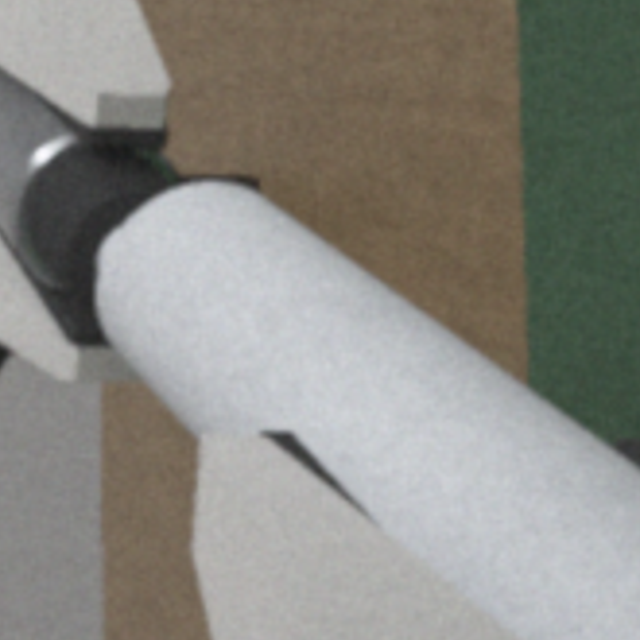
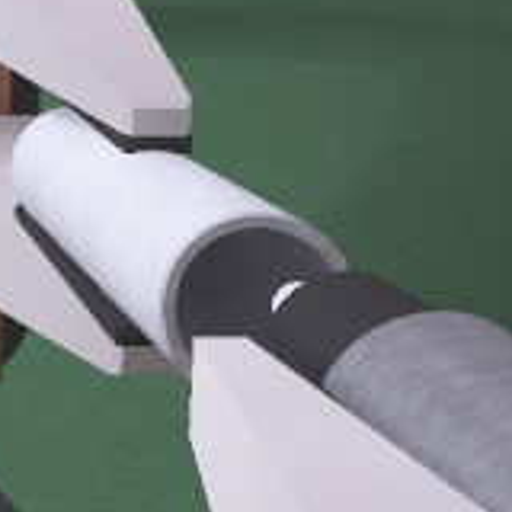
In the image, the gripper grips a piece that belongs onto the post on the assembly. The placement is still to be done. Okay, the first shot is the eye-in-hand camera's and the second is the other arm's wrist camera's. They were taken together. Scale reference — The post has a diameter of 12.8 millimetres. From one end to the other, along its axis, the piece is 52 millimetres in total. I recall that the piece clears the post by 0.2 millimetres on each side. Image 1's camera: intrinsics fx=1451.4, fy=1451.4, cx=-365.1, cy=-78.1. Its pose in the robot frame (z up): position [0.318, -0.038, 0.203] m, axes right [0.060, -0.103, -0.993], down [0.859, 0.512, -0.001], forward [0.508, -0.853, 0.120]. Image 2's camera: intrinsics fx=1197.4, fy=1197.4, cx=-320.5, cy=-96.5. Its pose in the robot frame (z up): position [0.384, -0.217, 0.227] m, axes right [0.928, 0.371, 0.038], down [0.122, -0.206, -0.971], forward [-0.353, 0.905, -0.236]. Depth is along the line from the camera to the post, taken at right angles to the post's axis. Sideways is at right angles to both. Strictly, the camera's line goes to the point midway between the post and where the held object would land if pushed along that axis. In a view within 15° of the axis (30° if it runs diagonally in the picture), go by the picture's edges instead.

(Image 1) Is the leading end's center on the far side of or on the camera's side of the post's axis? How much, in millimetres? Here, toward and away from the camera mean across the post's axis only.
camera's side, 0.5 mm

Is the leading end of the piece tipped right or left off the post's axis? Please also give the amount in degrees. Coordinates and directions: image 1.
left, 4°

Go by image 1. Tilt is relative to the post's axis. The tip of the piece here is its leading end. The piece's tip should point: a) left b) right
b

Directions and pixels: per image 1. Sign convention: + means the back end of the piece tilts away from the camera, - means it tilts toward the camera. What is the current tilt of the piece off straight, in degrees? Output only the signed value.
+7
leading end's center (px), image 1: (196, 280)
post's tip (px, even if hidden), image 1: (168, 295)
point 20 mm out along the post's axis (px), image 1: (284, 431)
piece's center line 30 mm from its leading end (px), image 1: (474, 530)
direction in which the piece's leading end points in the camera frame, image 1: [-0.13, -0.21, 0.97]
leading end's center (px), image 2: (260, 311)
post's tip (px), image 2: (297, 305)
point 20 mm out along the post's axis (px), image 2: (190, 209)
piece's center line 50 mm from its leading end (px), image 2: (80, 173)
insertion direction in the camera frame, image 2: [-0.01, 0.12, -0.99]
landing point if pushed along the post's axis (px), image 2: (270, 321)
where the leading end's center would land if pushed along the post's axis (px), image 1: (187, 271)
